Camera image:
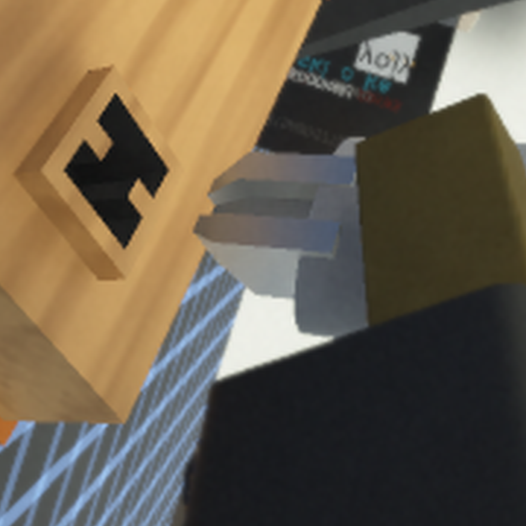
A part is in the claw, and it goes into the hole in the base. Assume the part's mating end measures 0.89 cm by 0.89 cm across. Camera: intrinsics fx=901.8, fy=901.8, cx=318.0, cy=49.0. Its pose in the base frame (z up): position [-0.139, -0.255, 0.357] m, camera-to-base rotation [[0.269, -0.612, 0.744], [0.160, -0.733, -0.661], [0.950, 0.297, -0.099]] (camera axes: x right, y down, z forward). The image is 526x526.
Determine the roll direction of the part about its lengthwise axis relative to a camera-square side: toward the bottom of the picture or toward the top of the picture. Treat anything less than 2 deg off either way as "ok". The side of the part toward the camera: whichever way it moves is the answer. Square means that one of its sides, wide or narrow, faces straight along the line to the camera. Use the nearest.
up
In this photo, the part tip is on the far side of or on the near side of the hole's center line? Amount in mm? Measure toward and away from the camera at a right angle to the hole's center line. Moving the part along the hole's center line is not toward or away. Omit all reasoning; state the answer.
3 mm to the far side
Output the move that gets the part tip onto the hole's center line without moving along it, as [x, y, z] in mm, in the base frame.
[1.3, 5.2, -3.6]
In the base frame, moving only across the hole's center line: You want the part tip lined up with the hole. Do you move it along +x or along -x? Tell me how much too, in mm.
1 mm +x
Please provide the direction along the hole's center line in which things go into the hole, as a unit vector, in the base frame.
[0.00, -0.57, -0.82]
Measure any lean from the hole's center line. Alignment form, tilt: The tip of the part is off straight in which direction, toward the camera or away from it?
The tip is off straight by 2.8° toward the camera.
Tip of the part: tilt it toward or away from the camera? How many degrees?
Away, 2.8°
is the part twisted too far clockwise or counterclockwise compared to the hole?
counterclockwise
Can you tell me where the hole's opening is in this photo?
(120, 169)
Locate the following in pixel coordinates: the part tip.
(215, 221)
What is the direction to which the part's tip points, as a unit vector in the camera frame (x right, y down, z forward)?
[-0.90, 0.02, 0.43]
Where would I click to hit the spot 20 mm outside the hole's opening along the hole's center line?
(314, 142)
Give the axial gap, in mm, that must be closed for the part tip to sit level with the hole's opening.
7 mm
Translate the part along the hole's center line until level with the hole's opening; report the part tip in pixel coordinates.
(149, 228)
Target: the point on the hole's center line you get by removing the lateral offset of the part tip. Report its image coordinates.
(186, 160)
